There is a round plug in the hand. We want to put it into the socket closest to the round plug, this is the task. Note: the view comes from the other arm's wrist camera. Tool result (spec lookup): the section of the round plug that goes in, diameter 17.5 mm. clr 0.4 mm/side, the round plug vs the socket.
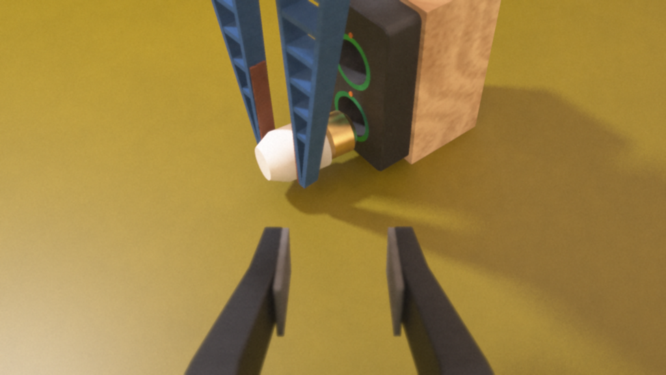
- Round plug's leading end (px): (349, 128)
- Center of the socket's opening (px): (351, 116)
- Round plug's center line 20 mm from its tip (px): (305, 146)
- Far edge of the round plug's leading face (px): (344, 131)
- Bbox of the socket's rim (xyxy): [337, 95, 365, 136]
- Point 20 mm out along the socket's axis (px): (311, 137)
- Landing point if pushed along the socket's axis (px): (356, 124)
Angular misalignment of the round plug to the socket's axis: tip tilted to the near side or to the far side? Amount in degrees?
4° to the near side
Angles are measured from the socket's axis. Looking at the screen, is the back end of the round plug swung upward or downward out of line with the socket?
upward
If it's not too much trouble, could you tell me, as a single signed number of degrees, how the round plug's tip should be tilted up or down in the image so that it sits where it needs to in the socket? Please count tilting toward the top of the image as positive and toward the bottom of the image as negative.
+6°
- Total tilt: 7°
